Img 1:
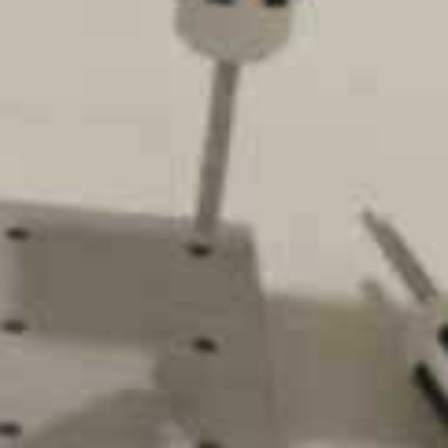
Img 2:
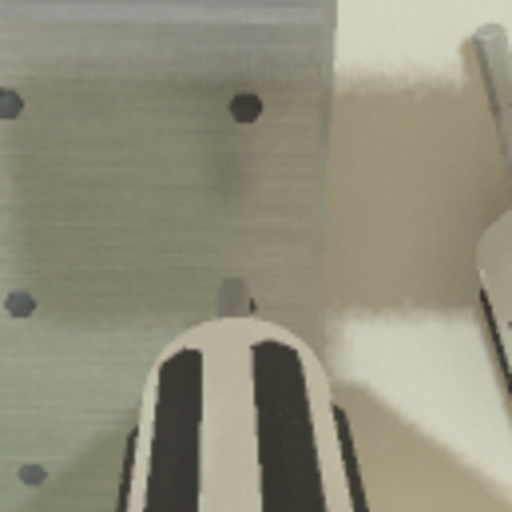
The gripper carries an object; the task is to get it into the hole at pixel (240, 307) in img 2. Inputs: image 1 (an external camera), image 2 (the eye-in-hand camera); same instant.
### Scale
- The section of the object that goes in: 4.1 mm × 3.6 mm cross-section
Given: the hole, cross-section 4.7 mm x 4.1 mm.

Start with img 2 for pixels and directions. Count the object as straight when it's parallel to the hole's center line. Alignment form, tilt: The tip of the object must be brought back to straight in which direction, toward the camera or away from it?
The tip must be brought back 10.9° toward the camera.

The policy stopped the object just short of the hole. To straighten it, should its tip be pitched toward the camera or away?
Its tip should be pitched toward the camera.

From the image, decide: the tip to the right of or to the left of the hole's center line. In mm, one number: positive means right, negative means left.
-0.9

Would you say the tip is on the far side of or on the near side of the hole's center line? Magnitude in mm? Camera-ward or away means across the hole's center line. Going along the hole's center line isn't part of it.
11.0 mm to the near side

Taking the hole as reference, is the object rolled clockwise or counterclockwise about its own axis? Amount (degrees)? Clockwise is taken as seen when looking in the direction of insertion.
Can't tell exactly from this view: probably between 15.0 degrees clockwise and 22.0 degrees counterclockwise. I'd look again from closer, or from another side.
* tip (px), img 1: [205, 232]
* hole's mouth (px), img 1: [204, 345]
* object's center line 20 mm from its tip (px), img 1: [221, 113]
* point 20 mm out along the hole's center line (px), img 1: [221, 237]
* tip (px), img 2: [232, 291]
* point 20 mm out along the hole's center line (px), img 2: [242, 391]
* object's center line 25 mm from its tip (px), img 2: [235, 371]
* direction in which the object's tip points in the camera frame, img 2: [-0.03, -0.30, 0.95]
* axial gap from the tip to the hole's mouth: 14.3 mm
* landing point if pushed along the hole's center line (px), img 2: [232, 236]
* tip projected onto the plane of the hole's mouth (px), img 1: [194, 308]

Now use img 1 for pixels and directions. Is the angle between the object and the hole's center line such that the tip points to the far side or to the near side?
near side

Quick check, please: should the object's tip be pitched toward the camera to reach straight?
No
